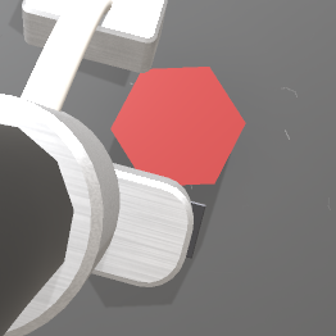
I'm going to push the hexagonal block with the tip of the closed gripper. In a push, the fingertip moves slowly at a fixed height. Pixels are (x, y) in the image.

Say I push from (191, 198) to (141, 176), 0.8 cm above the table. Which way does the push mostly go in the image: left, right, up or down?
left

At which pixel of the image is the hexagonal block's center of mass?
(178, 127)

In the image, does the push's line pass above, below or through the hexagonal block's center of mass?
Below it

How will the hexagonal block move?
It slides, and turns clockwise by about 15° (seen from above).
